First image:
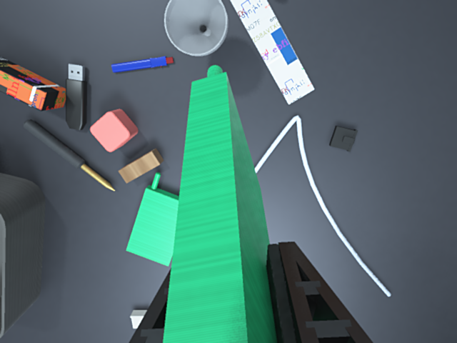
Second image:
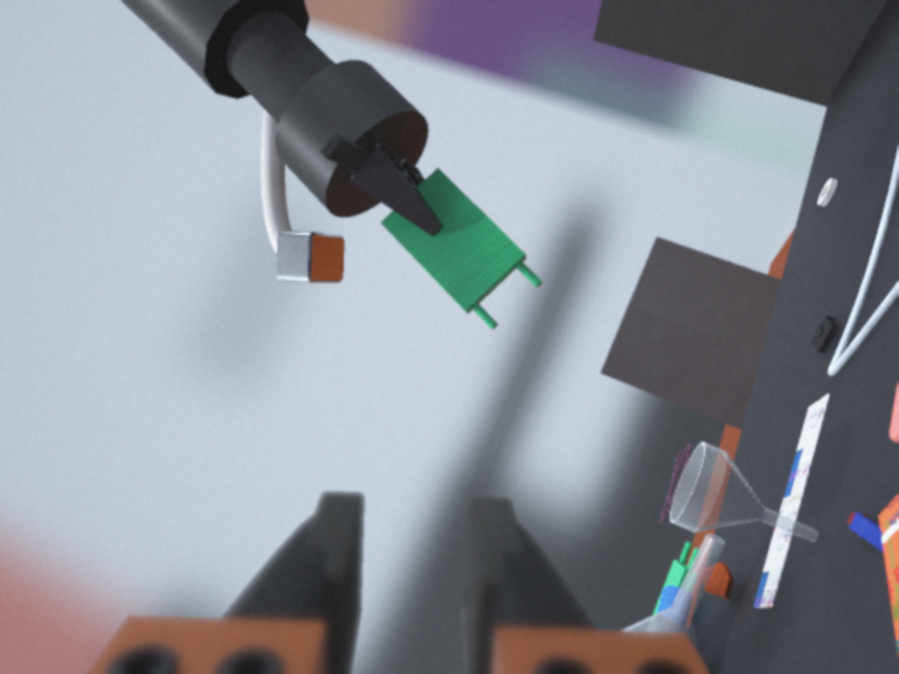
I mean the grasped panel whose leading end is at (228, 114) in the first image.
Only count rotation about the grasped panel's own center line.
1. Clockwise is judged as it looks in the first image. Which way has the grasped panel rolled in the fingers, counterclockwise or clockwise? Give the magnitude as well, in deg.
Counterclockwise, 13 deg
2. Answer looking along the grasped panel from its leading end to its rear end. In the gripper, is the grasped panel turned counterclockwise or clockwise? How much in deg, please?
Clockwise, 13 deg
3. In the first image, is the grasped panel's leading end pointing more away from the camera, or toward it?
Away
